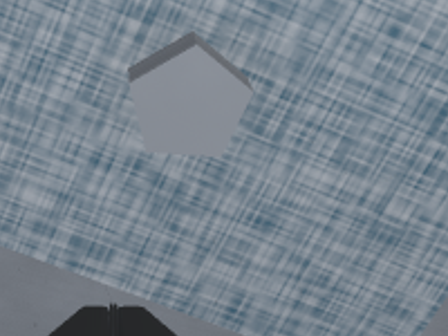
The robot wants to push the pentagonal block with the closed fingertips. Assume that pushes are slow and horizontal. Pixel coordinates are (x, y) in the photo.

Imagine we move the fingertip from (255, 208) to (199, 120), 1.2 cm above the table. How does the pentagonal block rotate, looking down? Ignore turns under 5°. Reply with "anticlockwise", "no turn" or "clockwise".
no turn
